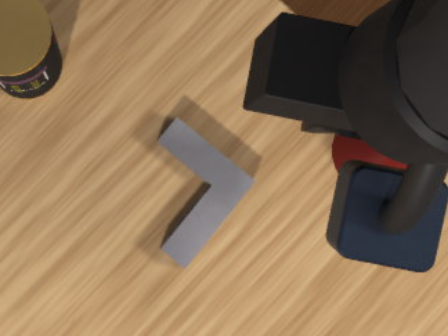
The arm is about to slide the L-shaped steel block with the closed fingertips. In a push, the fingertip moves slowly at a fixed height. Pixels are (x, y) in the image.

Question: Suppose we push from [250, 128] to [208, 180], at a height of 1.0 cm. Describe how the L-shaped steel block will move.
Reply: It slides along with almost no turn.
